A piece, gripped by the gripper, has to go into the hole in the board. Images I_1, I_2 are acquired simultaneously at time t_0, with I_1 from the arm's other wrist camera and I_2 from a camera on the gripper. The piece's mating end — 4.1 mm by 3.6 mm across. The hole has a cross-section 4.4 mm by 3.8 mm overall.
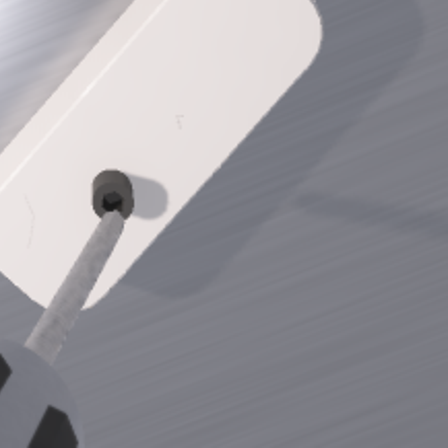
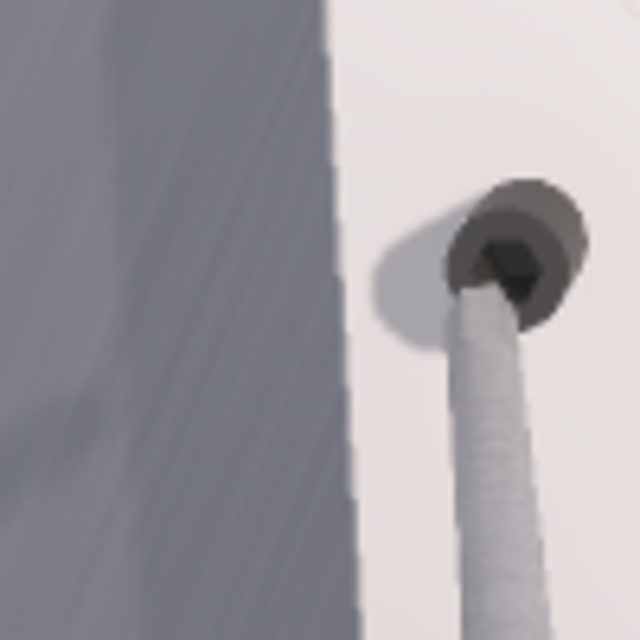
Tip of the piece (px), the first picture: [114, 221]
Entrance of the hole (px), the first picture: [113, 202]
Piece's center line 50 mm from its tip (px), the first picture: [57, 321]
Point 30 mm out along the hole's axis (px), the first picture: [118, 284]
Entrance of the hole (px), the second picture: [507, 271]
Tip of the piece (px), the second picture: [480, 316]
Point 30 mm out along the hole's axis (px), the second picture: [388, 458]
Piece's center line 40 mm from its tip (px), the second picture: [502, 582]
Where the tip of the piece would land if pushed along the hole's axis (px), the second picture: [508, 271]
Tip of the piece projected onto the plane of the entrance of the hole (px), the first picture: [112, 202]
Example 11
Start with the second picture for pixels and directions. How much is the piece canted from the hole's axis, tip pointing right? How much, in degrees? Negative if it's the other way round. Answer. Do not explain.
-13.5
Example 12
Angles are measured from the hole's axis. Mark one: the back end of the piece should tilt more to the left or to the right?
left
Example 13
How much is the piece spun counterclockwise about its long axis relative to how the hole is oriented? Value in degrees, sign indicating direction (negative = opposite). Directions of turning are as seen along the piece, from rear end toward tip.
-2.3
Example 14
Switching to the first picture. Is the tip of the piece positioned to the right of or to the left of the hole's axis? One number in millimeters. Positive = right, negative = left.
0.0
